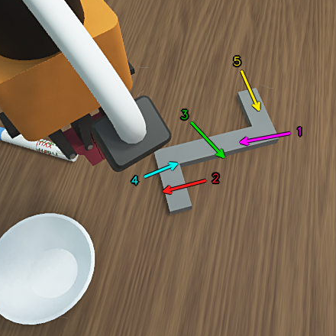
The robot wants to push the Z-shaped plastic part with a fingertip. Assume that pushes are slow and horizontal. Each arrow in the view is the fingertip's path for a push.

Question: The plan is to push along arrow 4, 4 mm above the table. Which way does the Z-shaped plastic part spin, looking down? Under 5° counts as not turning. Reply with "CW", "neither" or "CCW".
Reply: neither
